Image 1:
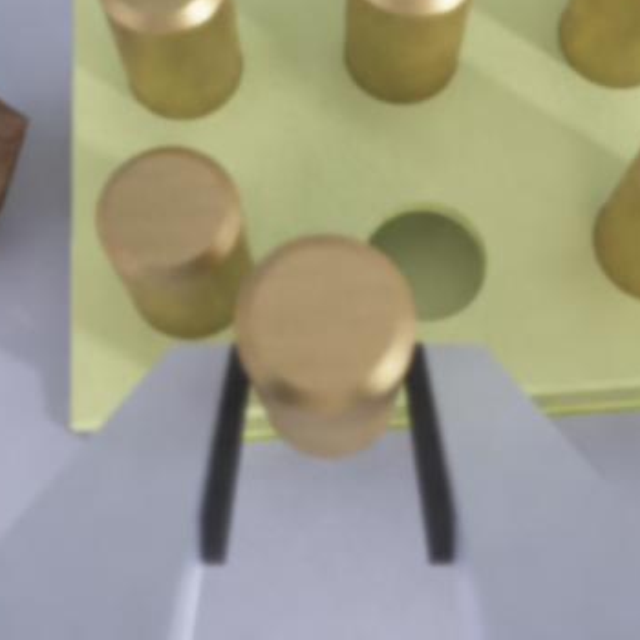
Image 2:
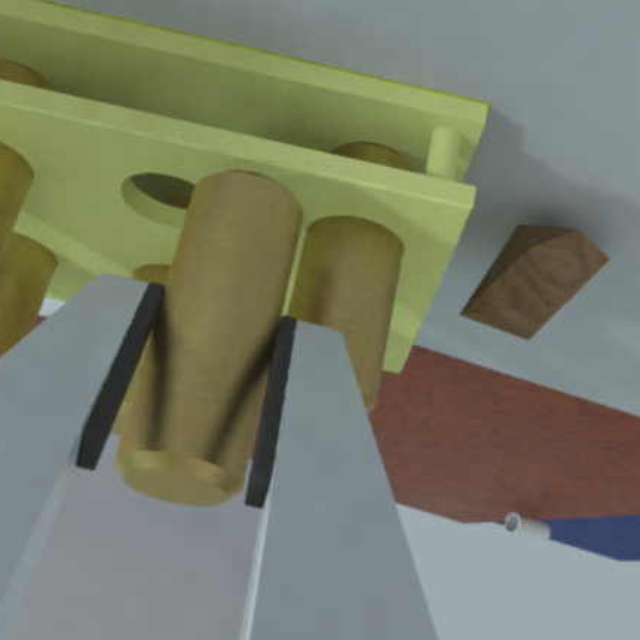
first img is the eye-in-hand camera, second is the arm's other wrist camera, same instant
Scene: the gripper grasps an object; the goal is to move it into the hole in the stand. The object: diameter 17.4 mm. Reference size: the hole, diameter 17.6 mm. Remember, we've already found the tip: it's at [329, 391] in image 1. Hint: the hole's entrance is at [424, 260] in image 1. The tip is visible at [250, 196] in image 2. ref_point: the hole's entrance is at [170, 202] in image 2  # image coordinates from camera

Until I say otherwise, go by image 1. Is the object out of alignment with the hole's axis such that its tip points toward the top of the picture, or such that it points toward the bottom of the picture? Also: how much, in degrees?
Up, 2°

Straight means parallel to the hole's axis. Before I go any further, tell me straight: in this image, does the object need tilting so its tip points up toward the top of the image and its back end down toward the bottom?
No

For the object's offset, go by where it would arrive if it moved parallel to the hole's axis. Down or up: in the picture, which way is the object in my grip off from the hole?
down

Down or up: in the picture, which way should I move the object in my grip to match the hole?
up
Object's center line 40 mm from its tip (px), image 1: [325, 331]
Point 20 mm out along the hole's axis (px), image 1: [436, 215]
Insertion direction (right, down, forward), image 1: [0.00, 0.40, 0.92]
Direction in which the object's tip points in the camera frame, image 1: [0.01, 0.37, 0.93]
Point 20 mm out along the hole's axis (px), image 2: [138, 304]
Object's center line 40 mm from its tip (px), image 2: [188, 437]
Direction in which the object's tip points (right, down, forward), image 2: [0.14, -0.84, 0.52]
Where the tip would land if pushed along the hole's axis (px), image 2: [259, 163]
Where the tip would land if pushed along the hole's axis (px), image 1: [329, 399]
